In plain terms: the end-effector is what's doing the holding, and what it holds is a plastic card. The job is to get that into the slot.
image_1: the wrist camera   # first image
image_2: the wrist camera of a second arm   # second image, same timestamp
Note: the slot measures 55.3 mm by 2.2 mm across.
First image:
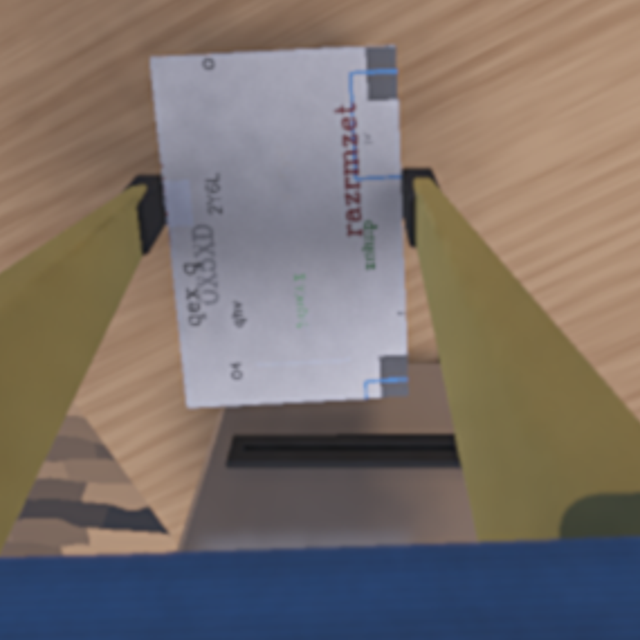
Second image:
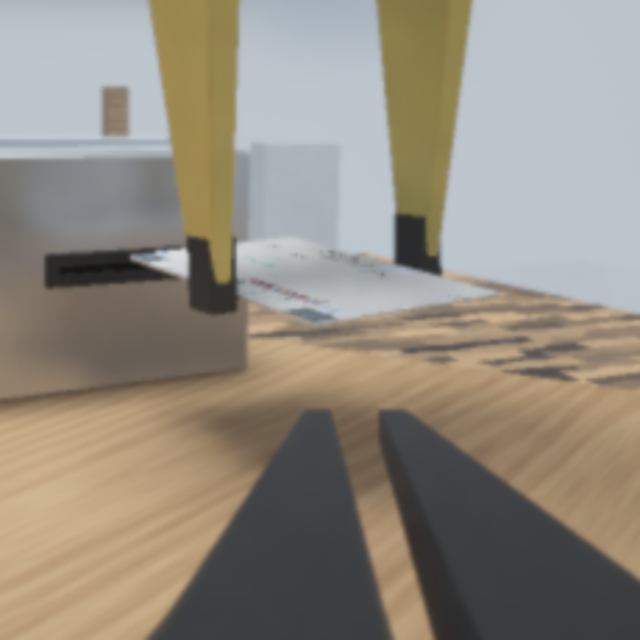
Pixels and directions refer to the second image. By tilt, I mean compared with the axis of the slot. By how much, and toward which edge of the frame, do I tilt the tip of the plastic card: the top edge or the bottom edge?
2° toward the bottom edge
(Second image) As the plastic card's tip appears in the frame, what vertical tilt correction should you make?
Tip tilted down
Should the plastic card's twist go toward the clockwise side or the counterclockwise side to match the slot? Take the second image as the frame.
clockwise
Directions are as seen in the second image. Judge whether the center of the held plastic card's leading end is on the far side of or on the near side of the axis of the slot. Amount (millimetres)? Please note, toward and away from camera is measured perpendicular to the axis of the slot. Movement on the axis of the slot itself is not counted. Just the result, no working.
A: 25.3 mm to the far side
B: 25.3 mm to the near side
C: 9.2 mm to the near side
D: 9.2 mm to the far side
D
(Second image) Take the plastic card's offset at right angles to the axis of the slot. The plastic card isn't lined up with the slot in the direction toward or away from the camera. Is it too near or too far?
Too far
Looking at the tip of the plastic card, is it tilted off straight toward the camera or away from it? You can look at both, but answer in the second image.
Toward
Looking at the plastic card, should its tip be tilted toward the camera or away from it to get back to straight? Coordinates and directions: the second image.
away
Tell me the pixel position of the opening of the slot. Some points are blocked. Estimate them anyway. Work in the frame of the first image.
(348, 447)
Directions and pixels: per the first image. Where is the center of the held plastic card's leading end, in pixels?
(298, 401)
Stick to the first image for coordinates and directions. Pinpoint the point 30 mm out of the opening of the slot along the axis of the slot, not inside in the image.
(345, 346)
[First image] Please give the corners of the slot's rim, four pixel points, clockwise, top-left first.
(245, 444), (452, 443), (454, 450), (243, 450)
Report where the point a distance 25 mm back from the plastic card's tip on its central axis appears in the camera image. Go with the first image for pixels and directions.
(291, 306)
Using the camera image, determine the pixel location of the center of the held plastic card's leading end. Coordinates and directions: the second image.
(214, 247)
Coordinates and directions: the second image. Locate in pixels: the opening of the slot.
(146, 265)
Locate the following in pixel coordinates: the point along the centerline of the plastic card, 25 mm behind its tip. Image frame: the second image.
(262, 262)
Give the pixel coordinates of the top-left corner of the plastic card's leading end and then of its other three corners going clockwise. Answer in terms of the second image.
(134, 254), (287, 237), (287, 240), (134, 258)
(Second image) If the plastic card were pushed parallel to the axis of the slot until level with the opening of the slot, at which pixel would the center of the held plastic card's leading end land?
(181, 240)
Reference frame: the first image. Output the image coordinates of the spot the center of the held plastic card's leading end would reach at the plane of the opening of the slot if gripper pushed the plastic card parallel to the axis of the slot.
(301, 469)
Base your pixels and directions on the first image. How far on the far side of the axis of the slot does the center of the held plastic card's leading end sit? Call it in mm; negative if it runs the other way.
-5.9
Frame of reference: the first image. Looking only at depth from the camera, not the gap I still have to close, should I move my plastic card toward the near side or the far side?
Toward the far side.
